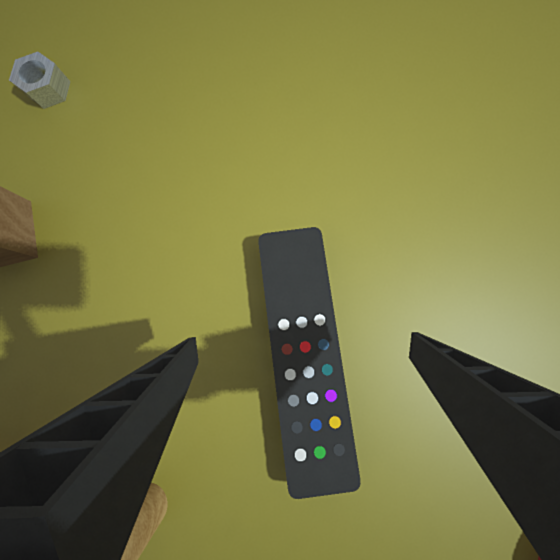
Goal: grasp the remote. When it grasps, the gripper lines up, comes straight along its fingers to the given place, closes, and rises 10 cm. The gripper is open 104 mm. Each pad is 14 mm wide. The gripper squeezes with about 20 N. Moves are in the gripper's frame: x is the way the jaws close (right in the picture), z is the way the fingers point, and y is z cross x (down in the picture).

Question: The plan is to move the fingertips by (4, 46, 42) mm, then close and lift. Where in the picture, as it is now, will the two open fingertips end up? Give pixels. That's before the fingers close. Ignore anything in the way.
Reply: (228, 378) and (381, 374)

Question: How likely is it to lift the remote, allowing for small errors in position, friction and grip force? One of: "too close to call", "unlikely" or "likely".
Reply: likely

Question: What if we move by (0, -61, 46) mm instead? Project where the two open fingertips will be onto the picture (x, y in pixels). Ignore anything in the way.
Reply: (208, 216) and (385, 212)

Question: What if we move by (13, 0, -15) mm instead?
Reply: (216, 366) and (454, 361)

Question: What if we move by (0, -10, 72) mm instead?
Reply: (223, 287) and (367, 284)

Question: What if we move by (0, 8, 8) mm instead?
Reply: (203, 355) and (401, 350)

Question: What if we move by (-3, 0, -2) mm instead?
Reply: (189, 351) and (404, 347)

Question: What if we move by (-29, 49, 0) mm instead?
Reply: (153, 432) and (347, 428)

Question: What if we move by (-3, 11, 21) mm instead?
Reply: (204, 348) and (386, 344)

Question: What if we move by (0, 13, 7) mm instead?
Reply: (203, 365) and (401, 360)
